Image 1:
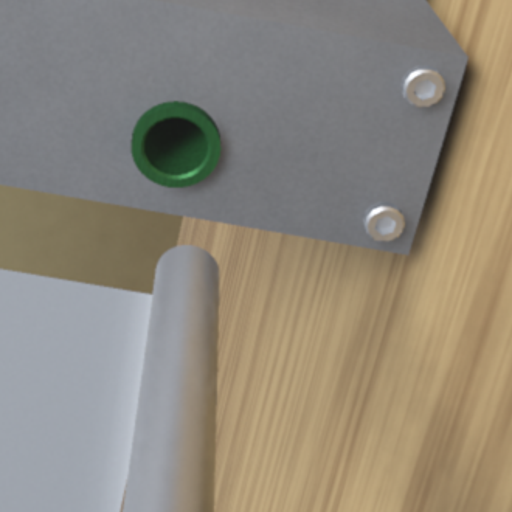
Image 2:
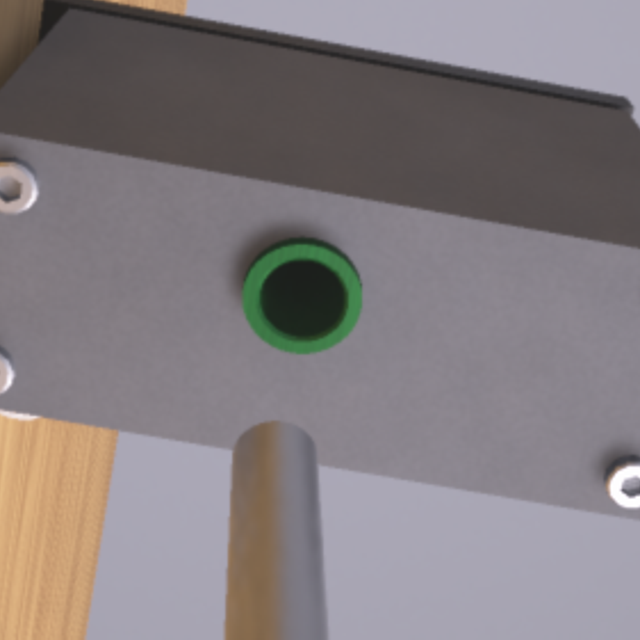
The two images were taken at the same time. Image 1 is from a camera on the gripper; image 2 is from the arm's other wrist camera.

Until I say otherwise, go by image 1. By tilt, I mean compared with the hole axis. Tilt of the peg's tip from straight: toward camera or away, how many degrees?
Away, 2°
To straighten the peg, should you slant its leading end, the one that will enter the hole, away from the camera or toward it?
toward
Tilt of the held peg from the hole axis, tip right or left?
Right
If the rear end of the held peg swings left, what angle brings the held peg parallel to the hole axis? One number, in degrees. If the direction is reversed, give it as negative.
-3
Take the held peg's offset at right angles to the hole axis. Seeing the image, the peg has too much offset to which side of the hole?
The right
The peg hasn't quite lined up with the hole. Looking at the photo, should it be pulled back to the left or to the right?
It should be pulled back to the left.
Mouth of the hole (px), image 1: (175, 148)
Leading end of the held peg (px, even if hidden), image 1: (188, 270)
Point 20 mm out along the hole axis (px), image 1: (173, 222)
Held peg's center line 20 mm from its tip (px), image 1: (178, 386)
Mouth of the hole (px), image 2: (302, 300)
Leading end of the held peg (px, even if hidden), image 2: (274, 453)
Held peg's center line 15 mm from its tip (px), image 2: (276, 569)
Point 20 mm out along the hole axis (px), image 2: (298, 394)
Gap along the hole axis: 30 mm
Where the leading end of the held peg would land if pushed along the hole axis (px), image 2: (285, 298)
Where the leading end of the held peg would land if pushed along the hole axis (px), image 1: (188, 149)
